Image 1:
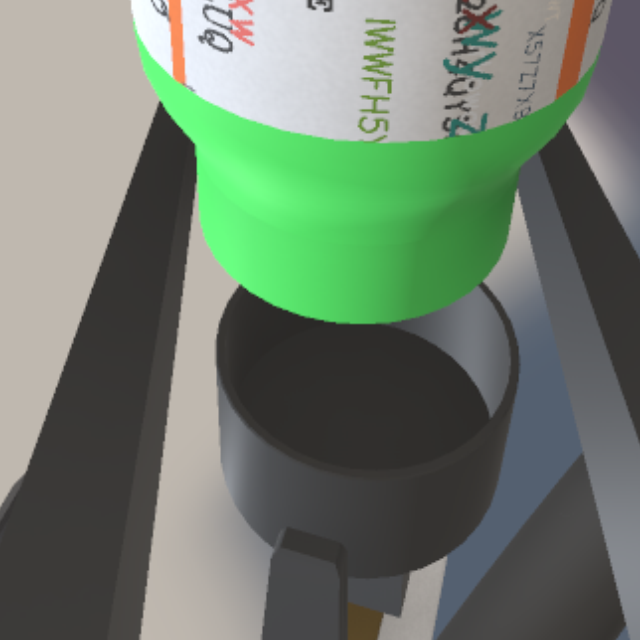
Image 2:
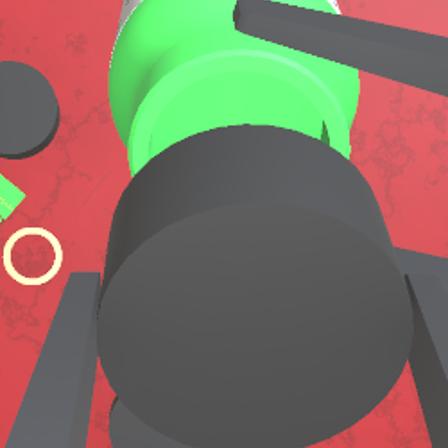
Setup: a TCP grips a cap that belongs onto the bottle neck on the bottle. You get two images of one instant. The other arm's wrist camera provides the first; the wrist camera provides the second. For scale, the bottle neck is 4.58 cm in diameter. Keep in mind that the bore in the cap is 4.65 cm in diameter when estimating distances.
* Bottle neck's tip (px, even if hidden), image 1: (354, 205)
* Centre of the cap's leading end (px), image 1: (367, 341)
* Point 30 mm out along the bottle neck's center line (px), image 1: (345, 338)
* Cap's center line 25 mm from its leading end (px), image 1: (360, 434)
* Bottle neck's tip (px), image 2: (239, 156)
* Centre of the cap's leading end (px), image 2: (246, 247)
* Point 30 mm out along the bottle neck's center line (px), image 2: (245, 233)
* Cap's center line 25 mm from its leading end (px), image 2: (254, 333)
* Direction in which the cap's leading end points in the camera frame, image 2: [-0.02, -0.51, 0.86]
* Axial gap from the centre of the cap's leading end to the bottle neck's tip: 29.0 mm
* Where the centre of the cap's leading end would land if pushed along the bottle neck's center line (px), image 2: (240, 172)
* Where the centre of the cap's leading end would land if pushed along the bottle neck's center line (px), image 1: (377, 212)
